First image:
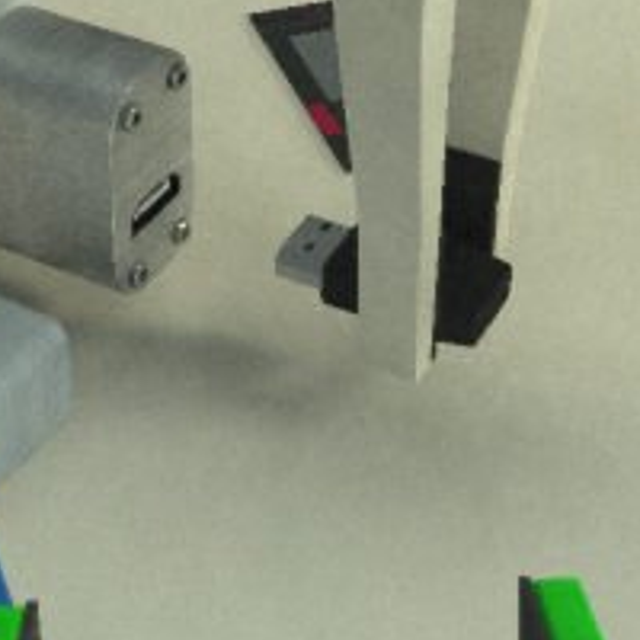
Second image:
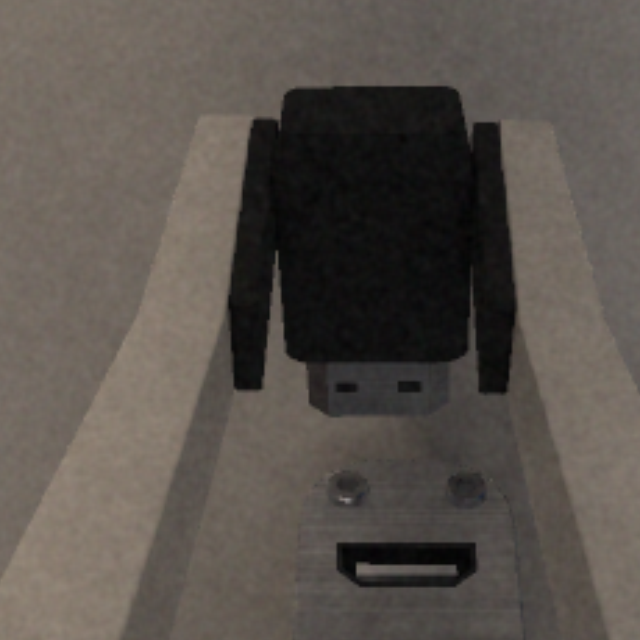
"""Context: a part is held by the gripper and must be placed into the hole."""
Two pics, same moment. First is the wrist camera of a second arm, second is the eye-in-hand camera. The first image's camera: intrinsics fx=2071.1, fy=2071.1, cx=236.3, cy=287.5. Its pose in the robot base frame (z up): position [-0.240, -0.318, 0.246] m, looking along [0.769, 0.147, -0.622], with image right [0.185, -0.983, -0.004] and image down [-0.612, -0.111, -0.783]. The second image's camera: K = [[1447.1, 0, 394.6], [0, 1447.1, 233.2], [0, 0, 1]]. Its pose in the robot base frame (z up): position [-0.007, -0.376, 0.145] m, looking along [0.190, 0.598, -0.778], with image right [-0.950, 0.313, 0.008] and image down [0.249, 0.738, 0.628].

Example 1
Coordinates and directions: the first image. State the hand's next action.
Swing the part's back end 2° to the near side, pivoting on its tip. Move the part 1 mm toward the bottom of the picture and 3 mm to the near side. Then slide it straight in.
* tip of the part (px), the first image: [293, 240]
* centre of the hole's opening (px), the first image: [156, 201]
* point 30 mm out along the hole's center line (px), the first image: [315, 256]
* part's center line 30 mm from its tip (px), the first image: [463, 296]
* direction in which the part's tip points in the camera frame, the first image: [-0.88, -0.30, 0.36]
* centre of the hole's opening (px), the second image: [406, 564]
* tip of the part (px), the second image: [378, 402]
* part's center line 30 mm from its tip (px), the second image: [372, 157]
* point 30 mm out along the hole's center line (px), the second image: [415, 369]
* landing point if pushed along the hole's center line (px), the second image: [375, 555]
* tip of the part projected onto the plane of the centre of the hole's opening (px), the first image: [167, 196]
